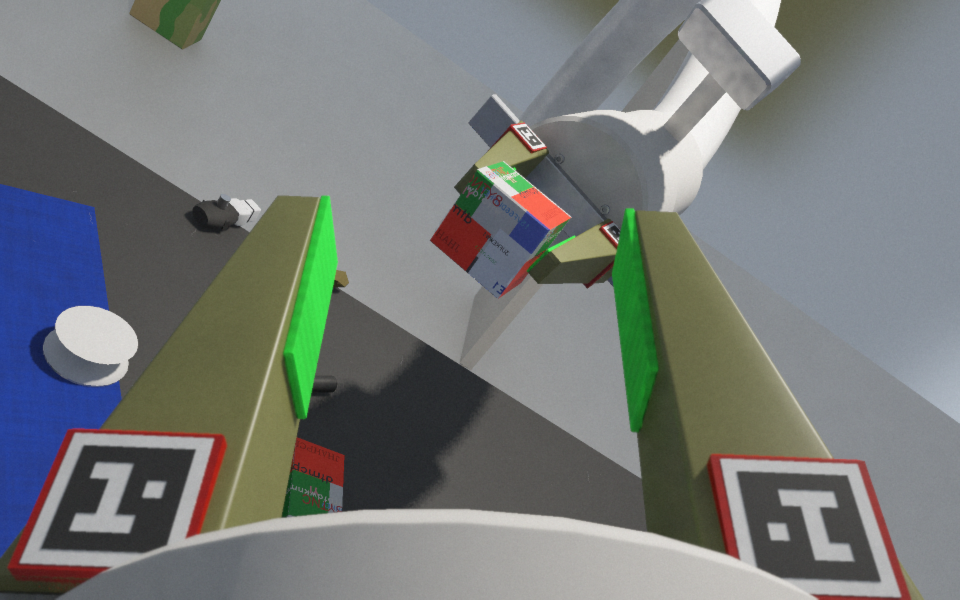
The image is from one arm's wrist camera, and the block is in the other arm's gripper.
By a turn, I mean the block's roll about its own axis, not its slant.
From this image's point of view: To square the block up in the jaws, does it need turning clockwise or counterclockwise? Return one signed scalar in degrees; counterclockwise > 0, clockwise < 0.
-8

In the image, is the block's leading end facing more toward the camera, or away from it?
Toward
